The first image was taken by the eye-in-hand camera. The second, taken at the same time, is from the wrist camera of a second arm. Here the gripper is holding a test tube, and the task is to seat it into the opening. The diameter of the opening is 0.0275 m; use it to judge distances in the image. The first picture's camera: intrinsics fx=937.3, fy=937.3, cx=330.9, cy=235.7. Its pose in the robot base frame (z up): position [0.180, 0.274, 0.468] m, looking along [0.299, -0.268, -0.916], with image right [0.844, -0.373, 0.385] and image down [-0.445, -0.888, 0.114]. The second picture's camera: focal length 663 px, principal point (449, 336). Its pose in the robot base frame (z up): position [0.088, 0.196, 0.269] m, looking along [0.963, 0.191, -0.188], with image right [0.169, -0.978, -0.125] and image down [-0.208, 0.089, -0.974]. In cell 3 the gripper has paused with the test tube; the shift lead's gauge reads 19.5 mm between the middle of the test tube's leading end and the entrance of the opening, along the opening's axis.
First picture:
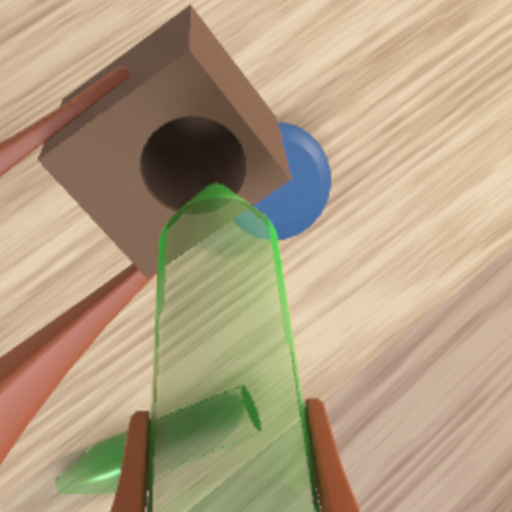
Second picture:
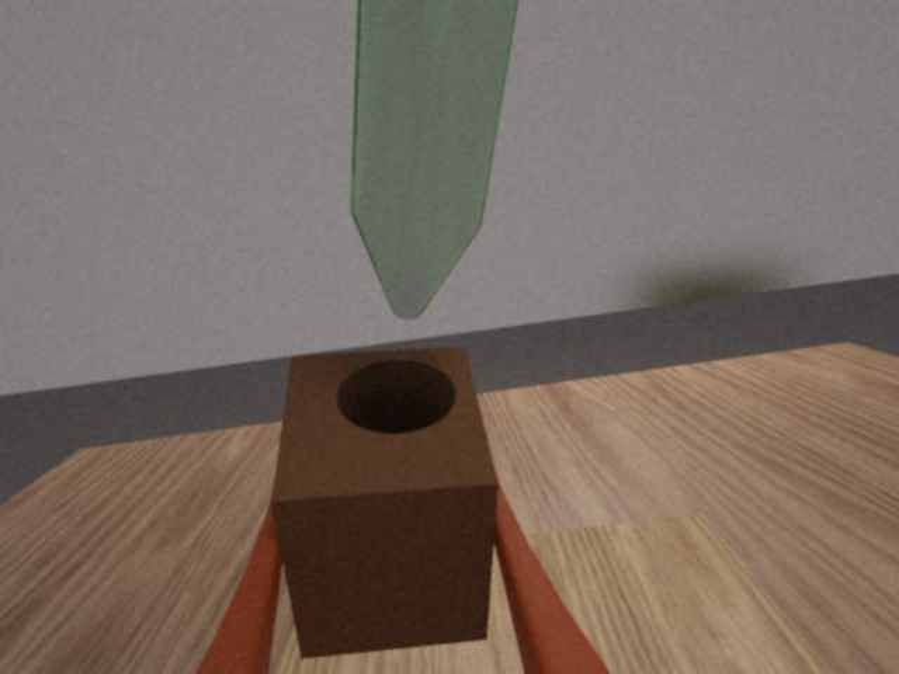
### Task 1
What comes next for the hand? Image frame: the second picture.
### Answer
Tilt the test tube's back end 6° left and 4° to the far side, pivoting on its leading end. Shift the test tube 3 mm left and 4 mm to the near side. Then push it straight in.
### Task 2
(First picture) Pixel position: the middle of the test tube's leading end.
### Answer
(215, 195)
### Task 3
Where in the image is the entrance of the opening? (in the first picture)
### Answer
(193, 166)
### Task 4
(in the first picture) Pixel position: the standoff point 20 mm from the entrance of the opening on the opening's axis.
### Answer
(193, 197)
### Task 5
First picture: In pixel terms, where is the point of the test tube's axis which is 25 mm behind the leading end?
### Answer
(219, 252)
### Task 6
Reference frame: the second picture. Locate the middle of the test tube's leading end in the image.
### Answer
(407, 311)
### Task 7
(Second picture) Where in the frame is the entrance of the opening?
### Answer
(396, 394)
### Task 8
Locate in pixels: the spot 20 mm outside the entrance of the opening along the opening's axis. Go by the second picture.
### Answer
(393, 320)
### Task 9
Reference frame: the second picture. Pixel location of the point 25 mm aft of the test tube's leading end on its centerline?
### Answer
(417, 207)
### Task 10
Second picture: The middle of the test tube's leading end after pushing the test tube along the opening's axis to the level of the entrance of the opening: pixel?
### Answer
(408, 382)
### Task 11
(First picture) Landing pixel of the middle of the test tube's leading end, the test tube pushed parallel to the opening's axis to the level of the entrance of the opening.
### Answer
(214, 166)
